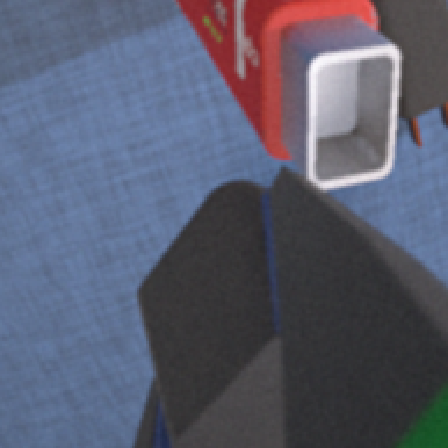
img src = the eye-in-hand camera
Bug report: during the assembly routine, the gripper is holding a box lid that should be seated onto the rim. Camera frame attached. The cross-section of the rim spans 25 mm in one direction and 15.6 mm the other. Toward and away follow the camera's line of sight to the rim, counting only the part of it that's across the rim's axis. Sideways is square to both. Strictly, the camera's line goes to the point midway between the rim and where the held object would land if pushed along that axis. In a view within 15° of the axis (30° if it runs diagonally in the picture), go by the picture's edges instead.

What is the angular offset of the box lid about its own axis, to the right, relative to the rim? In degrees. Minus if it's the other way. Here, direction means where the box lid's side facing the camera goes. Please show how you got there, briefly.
Across its leading end, its midline runs from x=176, y=318 to x=278, y=191
Matched to the rim, that would run from x=225, y=320 to x=225, y=186
So it's rolled about 35° to the right
So: 35

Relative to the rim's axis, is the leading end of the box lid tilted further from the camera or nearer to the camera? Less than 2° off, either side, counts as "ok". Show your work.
Leading end at x=225, y=258
30 mm back along its center line: x=277, y=392
If it were straight, that would be at x=277, y=382
The difference has a component of 9.3 px further from the camera
At about 4.46 px/mm, that's 9.3 / 4.46 = 2.1 mm
Its rear end leans asin(2.1 / 30) = 4° that way, so its leading end points nearer to the camera
So: Nearer

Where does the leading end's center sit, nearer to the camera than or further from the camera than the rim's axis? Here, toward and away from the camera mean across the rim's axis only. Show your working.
Leading end at x=225, y=258, rim at x=353, y=120
Gap along the axis ≈ 1.4 mm
Pushed straight on, it lands at x=223, y=253
Its miss has a component of 47.4 px further from the camera
Scale that way ≈ 4.68 px/mm
Offset = 47.4 / 4.68 = 10.1 mm
So: Further

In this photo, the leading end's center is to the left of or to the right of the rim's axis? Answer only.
Left

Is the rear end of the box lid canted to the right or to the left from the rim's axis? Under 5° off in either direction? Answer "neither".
neither

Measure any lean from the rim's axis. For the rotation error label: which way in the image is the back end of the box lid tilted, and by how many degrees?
Left, 2°

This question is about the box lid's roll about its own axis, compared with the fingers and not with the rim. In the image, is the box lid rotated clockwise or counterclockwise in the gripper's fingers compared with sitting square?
clockwise
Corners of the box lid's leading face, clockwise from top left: x=225, y=169, x=327, y=210, x=225, y=332, x=124, y=302
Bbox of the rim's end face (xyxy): [307, 43, 400, 192]
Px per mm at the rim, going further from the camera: 4.9
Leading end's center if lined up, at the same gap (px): x=357, y=124
